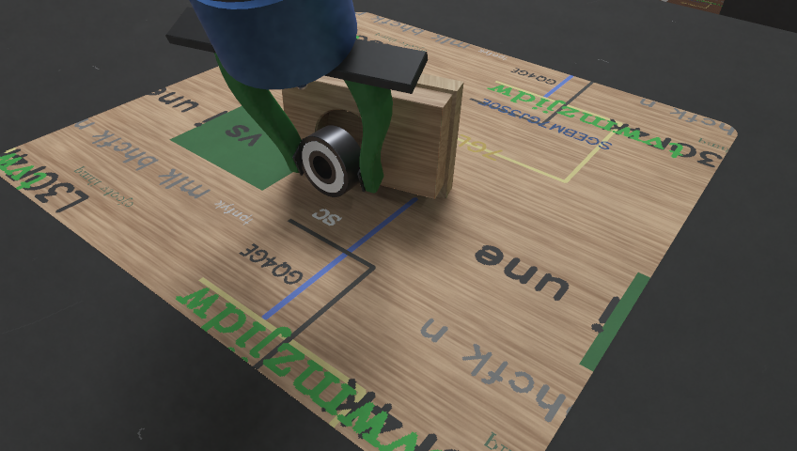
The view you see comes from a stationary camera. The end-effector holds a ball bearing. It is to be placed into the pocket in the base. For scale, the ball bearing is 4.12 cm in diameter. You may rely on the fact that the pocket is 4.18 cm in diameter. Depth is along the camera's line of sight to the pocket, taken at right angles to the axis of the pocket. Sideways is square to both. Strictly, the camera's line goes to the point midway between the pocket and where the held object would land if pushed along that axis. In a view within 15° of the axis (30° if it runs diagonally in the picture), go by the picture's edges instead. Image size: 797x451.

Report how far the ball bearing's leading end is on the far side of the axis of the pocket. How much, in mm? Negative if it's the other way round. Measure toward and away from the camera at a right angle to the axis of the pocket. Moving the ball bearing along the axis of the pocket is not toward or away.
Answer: 1
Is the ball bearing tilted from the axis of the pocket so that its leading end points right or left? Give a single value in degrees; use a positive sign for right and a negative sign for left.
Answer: 12.7
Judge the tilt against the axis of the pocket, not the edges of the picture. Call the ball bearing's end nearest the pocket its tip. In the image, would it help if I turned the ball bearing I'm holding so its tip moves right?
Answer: No
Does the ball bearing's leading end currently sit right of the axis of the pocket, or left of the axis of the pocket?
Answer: right
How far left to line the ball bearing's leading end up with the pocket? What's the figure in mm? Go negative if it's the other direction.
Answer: 4
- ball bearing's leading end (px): [340, 156]
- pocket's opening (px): [345, 140]
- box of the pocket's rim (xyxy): [316, 110, 375, 168]
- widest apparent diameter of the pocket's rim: 66 px
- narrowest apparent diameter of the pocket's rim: 50 px
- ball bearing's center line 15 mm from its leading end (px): [324, 166]
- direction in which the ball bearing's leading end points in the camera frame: [0.61, -0.49, 0.62]
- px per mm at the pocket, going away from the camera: 1.2
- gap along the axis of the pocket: 13 mm
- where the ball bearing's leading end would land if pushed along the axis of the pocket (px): [349, 145]
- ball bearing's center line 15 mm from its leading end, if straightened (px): [329, 168]
